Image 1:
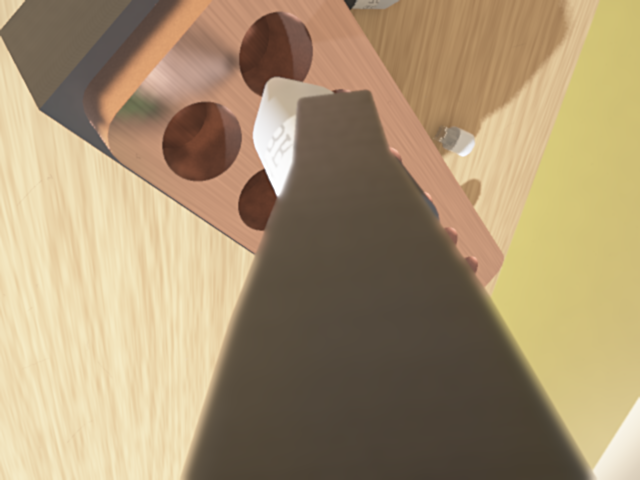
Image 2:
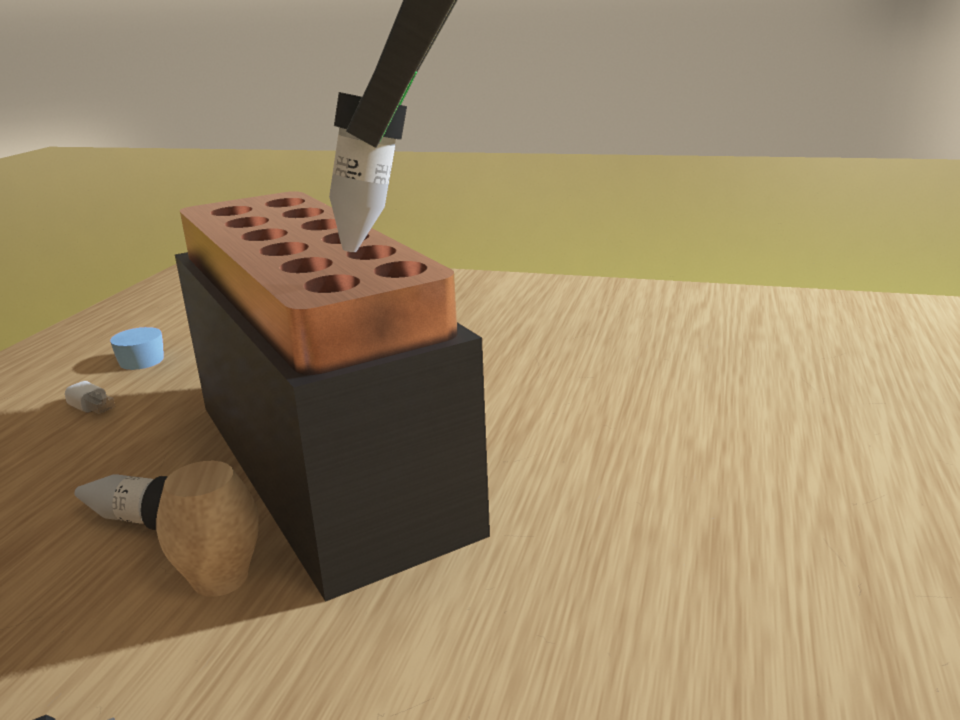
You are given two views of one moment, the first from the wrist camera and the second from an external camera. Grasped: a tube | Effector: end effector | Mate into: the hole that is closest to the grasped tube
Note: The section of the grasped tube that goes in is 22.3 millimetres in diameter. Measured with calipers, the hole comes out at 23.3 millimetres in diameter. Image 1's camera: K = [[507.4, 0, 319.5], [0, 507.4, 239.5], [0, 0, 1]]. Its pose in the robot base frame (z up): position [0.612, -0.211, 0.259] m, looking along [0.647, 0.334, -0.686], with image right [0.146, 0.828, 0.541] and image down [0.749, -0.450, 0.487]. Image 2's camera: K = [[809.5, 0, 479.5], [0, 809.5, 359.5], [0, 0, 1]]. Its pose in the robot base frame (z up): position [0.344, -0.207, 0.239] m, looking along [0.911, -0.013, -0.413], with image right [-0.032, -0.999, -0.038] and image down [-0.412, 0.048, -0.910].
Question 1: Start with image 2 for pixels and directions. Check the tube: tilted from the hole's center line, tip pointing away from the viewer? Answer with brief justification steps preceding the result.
If it were straight, the tube would be seen about 74° from end-on
It's seen about 80° from end-on
Its back end leans 80 - 74 = 6° away from the viewer, so its tip points toward the viewer
So: No
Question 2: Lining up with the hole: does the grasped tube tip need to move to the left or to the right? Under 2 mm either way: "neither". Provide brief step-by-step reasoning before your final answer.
Tip at [349, 250], hole at [332, 283]
Gap along the axis ≈ 13.1 mm
Pushed straight in, it lands at [352, 281]
Its miss has a component of 20.8 px to the right
Scale that way ≈ 2.45 px/mm
Offset = 20.8 / 2.45 = 8.5 mm
So: Left
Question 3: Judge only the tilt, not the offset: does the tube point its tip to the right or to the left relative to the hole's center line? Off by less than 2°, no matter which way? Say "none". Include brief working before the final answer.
Tip at [349, 250]
30 mm back along its center line: [360, 176]
If it were straight, that would be at [341, 176]
The difference has a component of 19.7 px to the right
At about 2.55 px/mm, that's 19.7 / 2.55 = 7.7 mm
Its back end leans asin(7.7 / 30) = 15° that way, so its tip points to the left
So: Left
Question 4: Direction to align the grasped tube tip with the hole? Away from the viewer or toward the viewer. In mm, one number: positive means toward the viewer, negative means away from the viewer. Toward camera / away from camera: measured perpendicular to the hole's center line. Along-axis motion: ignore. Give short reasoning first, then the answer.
Image 2: tip at [349, 250], hole at [332, 283]
Image 1: tip at [275, 87], hole at [277, 57]
Let g be the gap along the axis, d the offset away from image 2's camera, and s the offset to the right in image 2
s ≈ 8.5 mm
In image 2 it looks 12.6 mm out along the axis: 0.95 g + 0.31 d = 12.6
In image 1 it looks 6.9 mm across the axis (down is positive): 0.65 d + 0.76 s = 6.9
Solving: g = 13.0 mm, d = 0.7 mm
So: 0.7
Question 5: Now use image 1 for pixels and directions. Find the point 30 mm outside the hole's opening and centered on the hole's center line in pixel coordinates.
[339, 87]
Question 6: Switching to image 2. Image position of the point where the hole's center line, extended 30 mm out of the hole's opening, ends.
[323, 211]
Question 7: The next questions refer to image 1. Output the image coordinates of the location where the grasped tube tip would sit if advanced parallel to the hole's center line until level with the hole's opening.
[252, 74]
